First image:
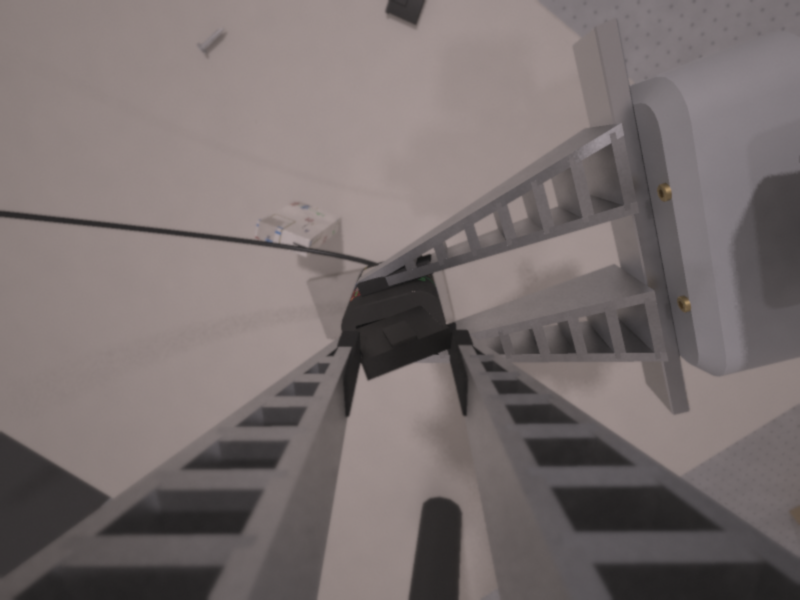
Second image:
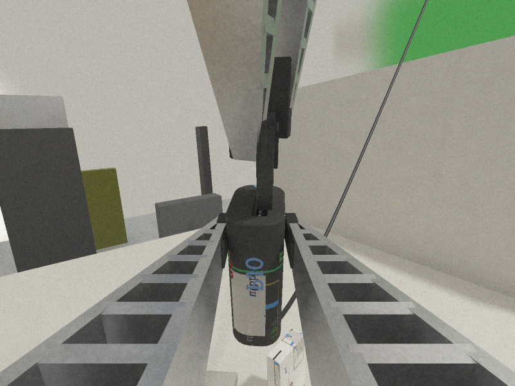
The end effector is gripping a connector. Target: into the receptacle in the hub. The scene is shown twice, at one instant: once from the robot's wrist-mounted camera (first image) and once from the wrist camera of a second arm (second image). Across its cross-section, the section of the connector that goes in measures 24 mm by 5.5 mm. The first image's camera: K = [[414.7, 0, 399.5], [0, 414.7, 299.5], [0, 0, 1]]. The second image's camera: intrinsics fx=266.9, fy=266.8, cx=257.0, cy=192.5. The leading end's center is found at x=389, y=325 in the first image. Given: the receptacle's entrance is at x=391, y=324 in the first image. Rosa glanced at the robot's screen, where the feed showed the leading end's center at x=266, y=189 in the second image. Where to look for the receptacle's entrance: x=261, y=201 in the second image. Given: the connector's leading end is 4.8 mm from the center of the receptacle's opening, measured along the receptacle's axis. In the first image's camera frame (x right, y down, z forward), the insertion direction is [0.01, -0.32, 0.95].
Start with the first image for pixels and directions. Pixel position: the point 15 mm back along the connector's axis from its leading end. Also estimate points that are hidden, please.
x=399, y=340
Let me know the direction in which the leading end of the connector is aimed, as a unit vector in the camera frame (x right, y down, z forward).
[-0.22, -0.24, 0.94]
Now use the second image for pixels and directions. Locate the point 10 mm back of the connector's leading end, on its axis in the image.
x=266, y=168
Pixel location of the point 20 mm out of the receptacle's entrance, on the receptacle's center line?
x=261, y=151
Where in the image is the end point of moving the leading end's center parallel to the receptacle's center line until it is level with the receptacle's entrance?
x=266, y=201
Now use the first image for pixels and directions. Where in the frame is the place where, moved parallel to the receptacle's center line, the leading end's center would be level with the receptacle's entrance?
x=389, y=319
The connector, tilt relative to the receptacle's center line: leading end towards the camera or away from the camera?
away
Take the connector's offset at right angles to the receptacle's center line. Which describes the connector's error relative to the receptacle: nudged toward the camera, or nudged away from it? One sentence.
It's nudged toward the camera.
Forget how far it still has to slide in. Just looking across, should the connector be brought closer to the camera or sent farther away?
farther away
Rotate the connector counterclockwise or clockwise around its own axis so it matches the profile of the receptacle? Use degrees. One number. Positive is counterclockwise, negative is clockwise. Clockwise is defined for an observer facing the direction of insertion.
-1
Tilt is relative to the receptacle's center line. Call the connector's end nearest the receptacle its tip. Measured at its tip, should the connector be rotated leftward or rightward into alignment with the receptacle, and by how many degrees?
Rightward, 13°
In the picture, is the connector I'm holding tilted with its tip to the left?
Yes
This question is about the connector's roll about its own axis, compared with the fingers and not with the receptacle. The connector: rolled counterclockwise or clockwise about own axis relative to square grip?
counterclockwise
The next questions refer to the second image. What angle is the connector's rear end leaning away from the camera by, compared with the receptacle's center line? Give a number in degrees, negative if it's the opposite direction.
-14
